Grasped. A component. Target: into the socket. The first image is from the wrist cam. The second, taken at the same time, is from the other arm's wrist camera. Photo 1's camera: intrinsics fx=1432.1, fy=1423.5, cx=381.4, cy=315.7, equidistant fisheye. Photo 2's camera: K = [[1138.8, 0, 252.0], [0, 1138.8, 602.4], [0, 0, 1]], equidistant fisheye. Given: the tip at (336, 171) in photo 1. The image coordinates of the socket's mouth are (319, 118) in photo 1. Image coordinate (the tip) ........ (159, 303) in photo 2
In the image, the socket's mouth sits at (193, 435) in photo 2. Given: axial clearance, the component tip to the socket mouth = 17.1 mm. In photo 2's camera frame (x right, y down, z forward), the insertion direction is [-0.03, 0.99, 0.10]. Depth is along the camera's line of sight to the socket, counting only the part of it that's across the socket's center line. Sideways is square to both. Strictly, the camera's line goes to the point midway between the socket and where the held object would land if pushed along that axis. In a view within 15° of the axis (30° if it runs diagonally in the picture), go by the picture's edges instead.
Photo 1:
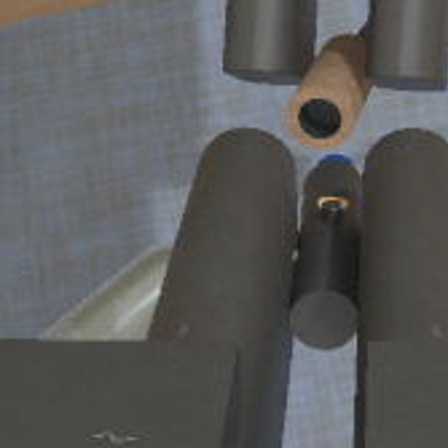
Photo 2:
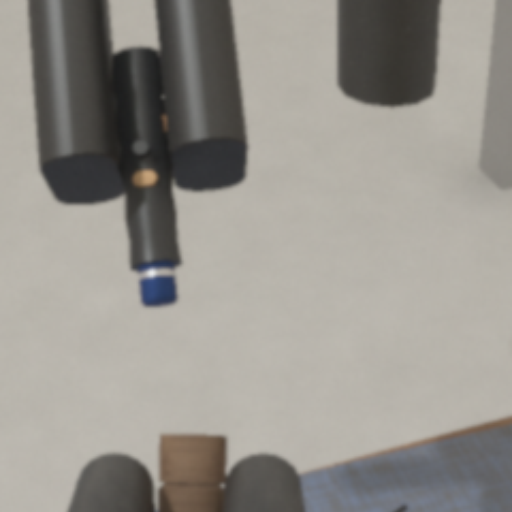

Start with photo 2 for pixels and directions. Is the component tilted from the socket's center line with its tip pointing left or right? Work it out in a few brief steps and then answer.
Tip at (159, 303)
30 mm back along its center line: (138, 89)
If it were straight, that would be at (168, 87)
The difference has a component of 30.0 px left
At about 7.5 px/mm, that's 30.0 / 7.5 = 4.0 mm
Its rear end leans asin(4.0 / 30) = 8° that way, so its tip points right
So: right
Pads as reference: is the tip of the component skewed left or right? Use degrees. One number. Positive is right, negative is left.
0
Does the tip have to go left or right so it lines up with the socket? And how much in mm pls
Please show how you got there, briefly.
Tip at (159, 303), socket at (193, 435)
Gap along the axis ≈ 17.1 mm
Pushed straight in, it lands at (155, 434)
Its miss has a component of 38.0 px left
Scale that way ≈ 7.78 px/mm
Offset = 38.0 / 7.78 = 4.9 mm
So: right, 4.9 mm
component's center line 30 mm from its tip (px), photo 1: (326, 294)
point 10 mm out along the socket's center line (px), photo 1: (305, 146)
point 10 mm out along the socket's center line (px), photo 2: (195, 358)
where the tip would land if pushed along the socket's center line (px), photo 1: (358, 121)
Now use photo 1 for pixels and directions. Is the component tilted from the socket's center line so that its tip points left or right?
left
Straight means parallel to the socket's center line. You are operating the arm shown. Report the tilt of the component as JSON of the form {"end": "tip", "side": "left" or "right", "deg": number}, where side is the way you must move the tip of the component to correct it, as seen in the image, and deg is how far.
{"end": "tip", "side": "right", "deg": 7}
